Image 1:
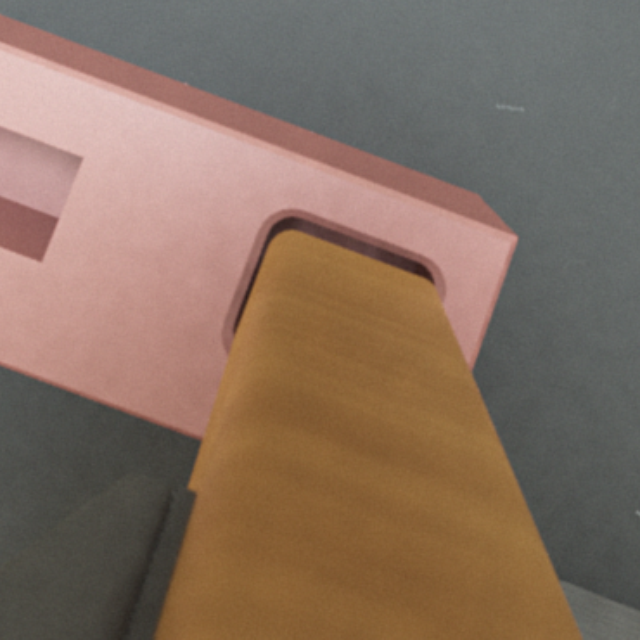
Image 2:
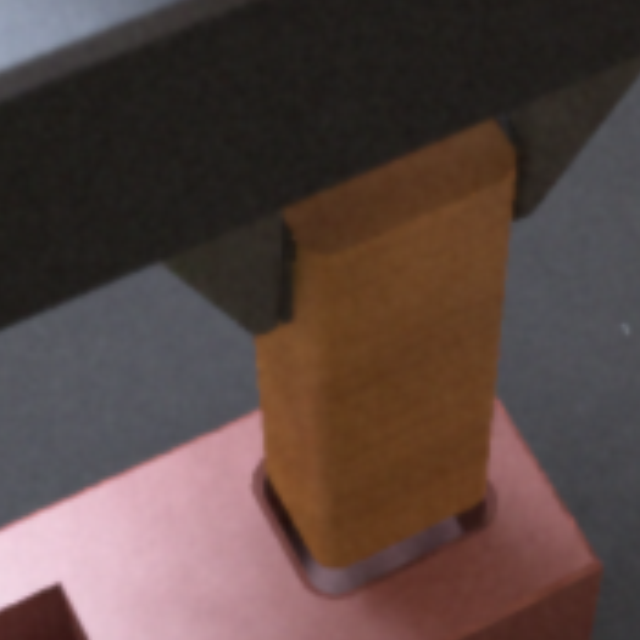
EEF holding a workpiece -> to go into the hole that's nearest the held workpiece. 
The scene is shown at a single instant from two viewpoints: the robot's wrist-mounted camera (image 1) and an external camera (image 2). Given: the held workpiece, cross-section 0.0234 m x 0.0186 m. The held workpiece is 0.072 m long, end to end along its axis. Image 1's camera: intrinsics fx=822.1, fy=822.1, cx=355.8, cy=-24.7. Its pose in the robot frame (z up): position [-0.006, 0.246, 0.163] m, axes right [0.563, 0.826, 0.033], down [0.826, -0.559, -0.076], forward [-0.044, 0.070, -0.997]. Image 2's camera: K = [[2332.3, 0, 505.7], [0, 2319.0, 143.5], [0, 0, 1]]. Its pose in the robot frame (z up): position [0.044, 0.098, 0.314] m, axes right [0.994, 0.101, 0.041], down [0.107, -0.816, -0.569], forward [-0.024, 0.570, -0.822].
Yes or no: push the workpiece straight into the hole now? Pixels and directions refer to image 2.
Yes. It's lined up and straight, so guide it straight in.
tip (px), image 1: (336, 324)
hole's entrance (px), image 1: (334, 311)
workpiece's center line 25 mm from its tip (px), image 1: (338, 413)
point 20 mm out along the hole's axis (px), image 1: (335, 372)
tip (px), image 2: (375, 475)
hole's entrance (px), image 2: (374, 492)
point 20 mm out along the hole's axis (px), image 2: (373, 417)
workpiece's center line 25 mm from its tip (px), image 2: (376, 378)
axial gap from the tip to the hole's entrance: 4.6 mm
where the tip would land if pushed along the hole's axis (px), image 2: (376, 491)
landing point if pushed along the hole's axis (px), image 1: (336, 312)
